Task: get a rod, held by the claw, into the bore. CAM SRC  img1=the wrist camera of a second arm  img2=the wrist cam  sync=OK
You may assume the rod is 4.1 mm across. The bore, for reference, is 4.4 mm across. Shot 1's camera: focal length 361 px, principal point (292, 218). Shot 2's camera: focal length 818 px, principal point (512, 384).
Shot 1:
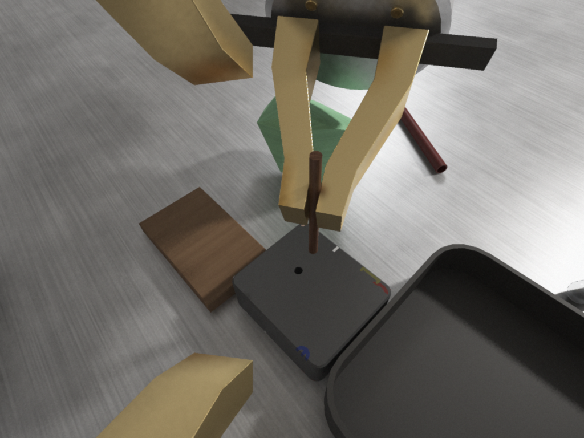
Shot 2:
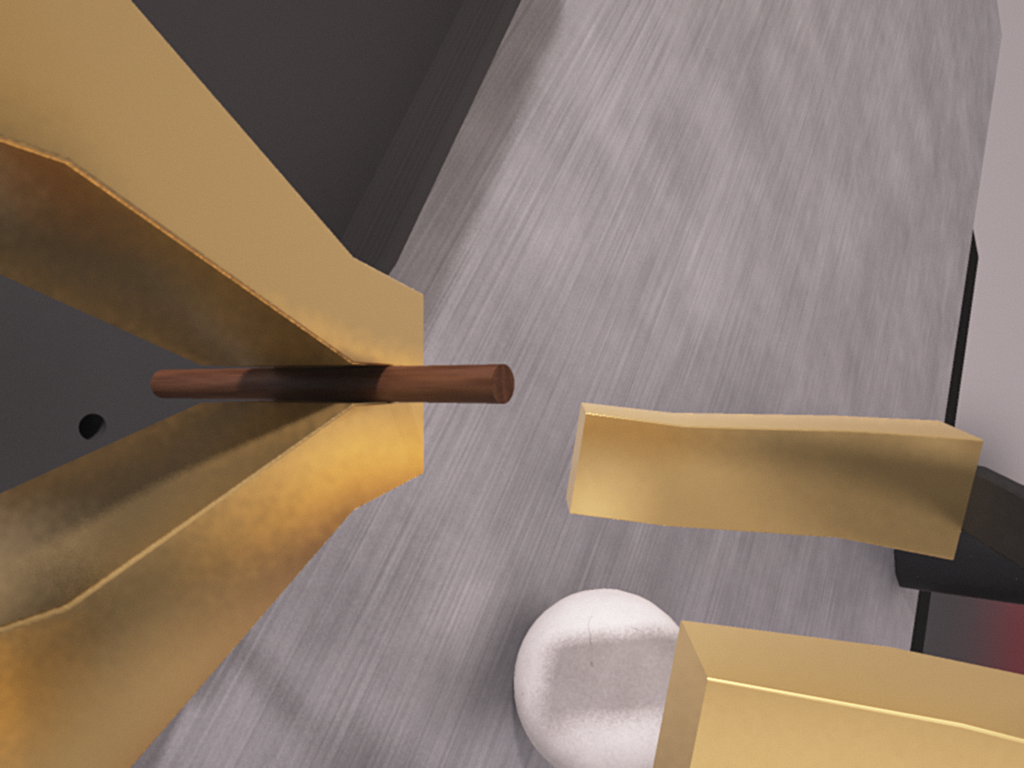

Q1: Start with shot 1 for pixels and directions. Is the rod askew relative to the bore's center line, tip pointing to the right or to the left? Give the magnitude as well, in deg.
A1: right, 1°
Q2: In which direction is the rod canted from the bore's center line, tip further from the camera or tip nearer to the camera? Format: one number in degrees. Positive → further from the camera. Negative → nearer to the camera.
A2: 4
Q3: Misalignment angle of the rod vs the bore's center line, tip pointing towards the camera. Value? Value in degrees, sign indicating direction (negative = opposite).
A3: -4
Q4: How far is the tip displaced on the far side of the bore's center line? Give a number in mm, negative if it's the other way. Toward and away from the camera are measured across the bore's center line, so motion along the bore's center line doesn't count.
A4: -1.6
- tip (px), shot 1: (313, 250)
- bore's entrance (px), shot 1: (298, 270)
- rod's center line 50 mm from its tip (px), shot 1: (315, 176)
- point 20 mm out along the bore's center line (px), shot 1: (298, 248)
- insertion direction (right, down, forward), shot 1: [0.02, 0.62, 0.79]
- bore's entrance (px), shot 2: (92, 427)
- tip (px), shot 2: (163, 383)
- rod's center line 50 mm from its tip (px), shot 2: (427, 383)
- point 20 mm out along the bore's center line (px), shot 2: (156, 431)
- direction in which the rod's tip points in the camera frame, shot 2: [-0.82, 0.00, 0.57]
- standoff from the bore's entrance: 21.6 mm
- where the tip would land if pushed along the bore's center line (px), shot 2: (93, 384)
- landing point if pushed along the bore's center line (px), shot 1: (311, 273)
